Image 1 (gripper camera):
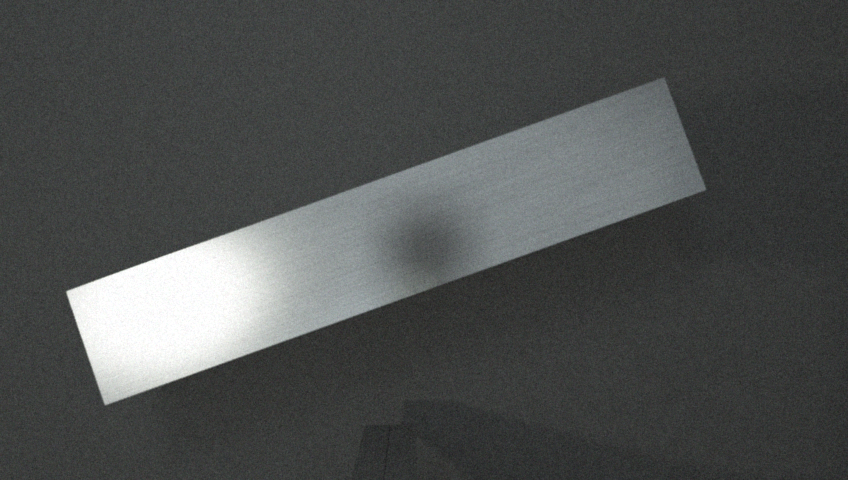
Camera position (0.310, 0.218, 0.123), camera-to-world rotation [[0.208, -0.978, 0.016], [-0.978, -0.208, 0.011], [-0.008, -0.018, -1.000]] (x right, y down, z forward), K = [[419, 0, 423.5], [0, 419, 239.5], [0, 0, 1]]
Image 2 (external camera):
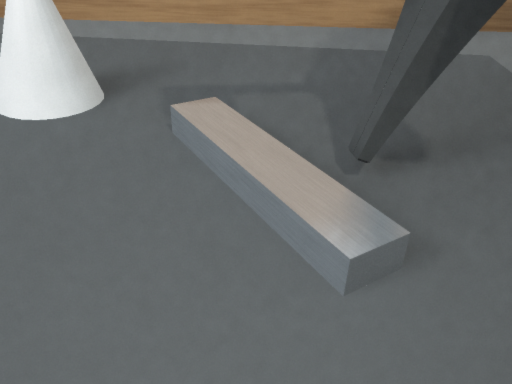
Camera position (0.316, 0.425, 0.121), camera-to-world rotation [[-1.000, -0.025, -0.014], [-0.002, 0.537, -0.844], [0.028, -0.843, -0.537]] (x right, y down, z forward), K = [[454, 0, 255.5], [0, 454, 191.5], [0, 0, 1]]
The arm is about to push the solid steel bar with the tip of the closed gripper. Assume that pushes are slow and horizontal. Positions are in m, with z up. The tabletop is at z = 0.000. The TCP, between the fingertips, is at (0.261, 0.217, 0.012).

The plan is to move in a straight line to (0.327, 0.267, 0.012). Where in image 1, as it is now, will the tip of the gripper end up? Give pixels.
(262, 146)

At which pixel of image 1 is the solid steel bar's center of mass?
(388, 241)

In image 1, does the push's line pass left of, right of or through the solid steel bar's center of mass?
Left of it

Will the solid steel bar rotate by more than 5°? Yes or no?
Yes

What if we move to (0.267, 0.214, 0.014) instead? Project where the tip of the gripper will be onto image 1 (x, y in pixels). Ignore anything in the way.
(409, 413)
